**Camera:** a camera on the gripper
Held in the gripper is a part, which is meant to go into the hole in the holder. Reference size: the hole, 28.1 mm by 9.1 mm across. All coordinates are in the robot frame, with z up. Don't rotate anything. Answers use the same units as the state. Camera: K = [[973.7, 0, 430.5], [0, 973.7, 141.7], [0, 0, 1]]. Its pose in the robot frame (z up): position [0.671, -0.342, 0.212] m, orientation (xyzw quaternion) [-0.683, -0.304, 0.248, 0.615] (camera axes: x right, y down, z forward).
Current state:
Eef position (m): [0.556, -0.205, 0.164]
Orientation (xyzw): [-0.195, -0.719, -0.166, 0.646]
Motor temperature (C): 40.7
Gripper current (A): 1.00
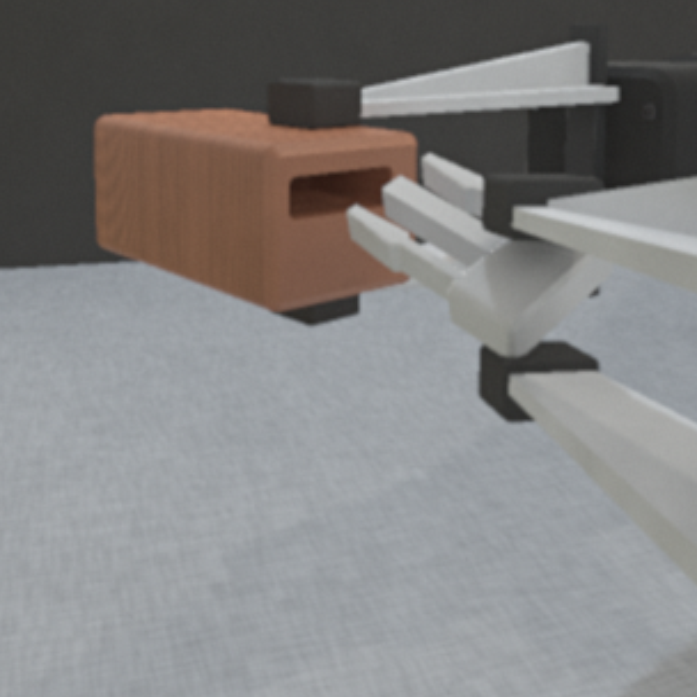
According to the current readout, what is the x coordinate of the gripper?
0.556 m
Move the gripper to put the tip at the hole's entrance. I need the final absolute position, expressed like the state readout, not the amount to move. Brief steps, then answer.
Now at [0.556, -0.205, 0.164]
Move by [-0.010, -0.005, 0.000]
x: 0.556 - 0.010 = 0.546
y: -0.205 - 0.005 = -0.210
z: 0.164 + 0.000 = 0.164
Final answer: [0.546, -0.210, 0.164]
